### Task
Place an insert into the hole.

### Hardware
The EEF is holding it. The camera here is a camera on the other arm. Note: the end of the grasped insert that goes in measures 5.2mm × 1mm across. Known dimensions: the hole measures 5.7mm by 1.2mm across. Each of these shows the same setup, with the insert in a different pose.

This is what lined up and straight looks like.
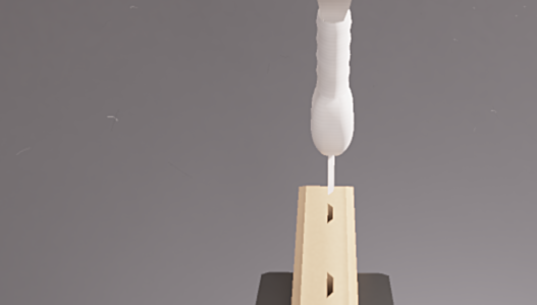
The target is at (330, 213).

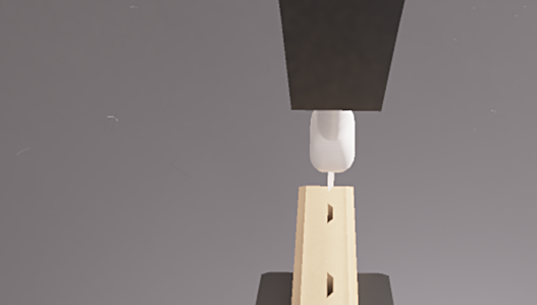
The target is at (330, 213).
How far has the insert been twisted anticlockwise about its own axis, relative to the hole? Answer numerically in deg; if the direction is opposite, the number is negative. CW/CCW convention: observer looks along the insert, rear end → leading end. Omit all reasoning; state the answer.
0

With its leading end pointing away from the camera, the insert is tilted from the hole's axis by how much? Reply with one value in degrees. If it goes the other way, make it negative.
+24

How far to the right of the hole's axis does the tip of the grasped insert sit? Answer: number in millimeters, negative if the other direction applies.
0

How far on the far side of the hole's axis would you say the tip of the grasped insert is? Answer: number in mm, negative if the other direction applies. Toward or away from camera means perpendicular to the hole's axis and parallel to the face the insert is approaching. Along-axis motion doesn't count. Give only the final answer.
0
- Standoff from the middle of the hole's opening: 9 mm

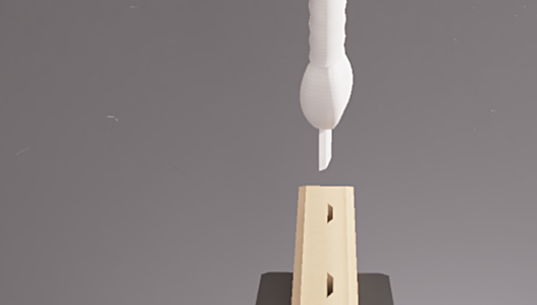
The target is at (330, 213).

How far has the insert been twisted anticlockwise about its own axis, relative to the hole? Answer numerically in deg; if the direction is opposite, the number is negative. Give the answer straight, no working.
-16

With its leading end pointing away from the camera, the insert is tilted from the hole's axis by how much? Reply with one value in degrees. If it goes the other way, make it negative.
0

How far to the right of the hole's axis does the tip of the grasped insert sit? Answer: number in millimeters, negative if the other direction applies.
-1

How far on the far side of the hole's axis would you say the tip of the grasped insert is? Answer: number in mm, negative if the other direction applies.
-1
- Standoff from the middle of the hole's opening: 14 mm

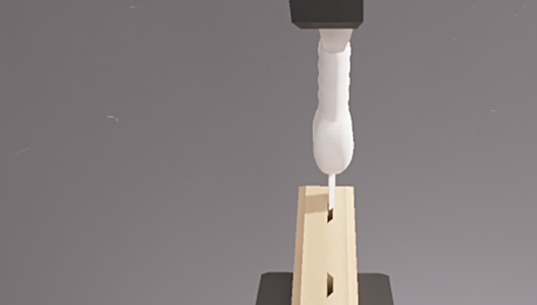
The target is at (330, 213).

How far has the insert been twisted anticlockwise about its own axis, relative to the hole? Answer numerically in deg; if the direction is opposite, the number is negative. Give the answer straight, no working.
+2

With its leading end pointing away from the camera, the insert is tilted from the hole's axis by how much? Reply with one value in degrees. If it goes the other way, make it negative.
0

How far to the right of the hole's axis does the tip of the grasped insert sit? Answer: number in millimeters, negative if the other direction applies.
0

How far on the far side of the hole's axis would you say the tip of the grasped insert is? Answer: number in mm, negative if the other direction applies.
+3
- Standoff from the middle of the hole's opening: 0 mm

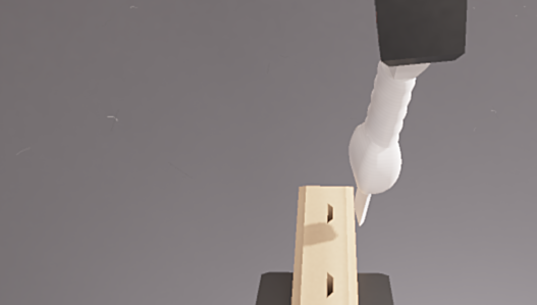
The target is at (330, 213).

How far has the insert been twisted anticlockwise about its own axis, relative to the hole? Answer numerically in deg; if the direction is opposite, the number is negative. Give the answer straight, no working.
+13

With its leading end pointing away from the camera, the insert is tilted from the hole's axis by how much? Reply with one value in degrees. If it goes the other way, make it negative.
+7

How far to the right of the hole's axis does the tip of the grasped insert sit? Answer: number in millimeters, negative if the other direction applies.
+6

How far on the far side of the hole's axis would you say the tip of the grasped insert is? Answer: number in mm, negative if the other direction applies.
-3
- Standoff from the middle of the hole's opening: 3 mm

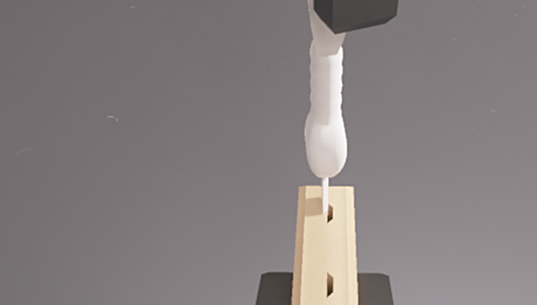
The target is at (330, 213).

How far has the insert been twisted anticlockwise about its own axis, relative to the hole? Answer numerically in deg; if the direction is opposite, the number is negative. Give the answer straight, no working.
+5

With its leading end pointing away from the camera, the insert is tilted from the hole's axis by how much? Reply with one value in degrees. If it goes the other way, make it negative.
0

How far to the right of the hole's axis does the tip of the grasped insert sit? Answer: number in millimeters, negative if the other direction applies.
-1

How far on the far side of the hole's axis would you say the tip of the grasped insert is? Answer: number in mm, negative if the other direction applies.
+2
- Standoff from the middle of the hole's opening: 0 mm

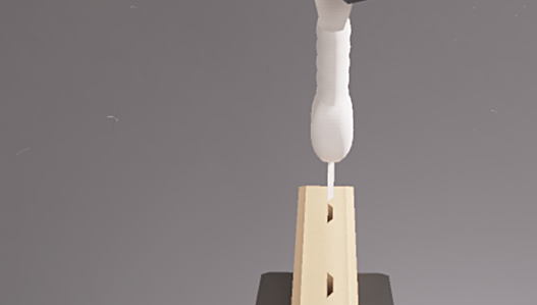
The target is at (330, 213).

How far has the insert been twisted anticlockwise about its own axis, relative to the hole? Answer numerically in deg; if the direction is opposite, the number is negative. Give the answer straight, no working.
0

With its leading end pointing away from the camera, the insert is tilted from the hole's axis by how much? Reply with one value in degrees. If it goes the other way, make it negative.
0

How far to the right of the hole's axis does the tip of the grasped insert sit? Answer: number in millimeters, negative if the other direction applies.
0

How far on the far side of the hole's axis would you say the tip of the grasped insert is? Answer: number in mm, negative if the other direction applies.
0
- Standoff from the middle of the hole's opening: 6 mm

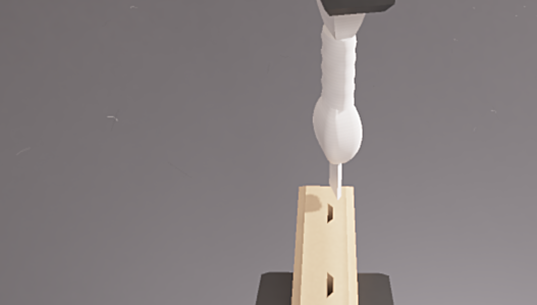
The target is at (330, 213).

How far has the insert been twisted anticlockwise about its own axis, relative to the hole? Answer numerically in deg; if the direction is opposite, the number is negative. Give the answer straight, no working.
+19

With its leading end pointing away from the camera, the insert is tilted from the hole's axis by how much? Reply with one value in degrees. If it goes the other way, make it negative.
0

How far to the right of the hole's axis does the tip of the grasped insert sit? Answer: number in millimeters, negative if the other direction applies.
+1

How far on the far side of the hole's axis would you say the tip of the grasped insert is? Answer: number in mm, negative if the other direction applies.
+4
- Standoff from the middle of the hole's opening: 2 mm
